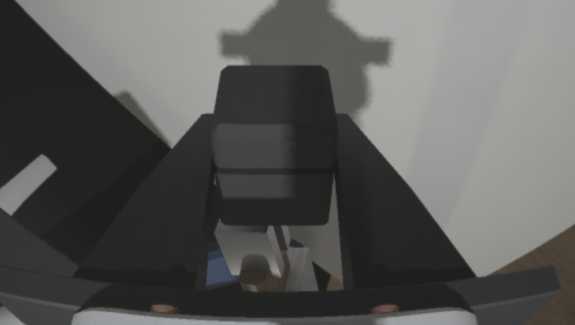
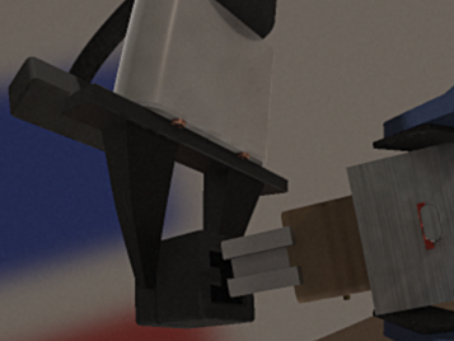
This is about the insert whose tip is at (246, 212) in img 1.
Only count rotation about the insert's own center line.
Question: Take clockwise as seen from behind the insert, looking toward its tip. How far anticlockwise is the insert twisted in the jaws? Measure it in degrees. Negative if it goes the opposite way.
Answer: -3
